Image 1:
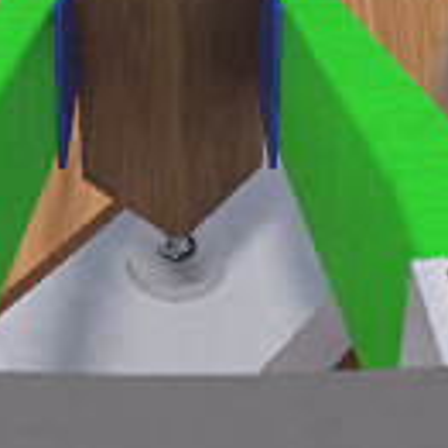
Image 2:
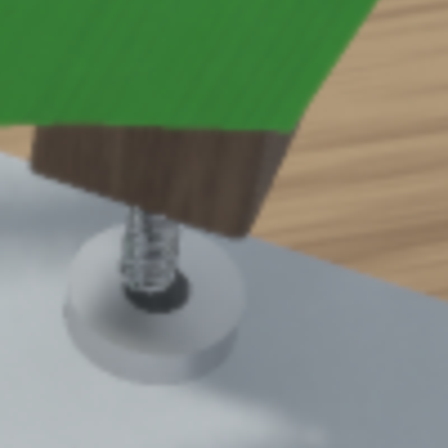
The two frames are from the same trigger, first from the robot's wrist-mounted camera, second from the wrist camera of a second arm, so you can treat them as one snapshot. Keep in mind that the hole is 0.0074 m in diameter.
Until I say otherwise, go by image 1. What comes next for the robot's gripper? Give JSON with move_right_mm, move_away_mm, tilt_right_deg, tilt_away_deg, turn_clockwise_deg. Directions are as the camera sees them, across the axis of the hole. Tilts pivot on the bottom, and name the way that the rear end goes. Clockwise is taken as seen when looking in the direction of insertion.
{"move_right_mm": 0.6, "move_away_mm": 1.2, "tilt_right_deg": 1, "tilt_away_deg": -1, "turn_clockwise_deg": 0}
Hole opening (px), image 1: [177, 245]
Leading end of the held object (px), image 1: [174, 244]
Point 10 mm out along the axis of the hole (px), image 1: [178, 211]
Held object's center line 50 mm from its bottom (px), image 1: [168, 42]
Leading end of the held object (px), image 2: [146, 273]
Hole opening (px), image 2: [156, 287]
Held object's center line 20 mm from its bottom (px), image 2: [170, 137]
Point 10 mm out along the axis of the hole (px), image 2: [168, 224]
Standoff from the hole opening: 2.0 mm
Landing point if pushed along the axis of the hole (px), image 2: [144, 285]
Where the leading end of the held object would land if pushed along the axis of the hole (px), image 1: [174, 250]
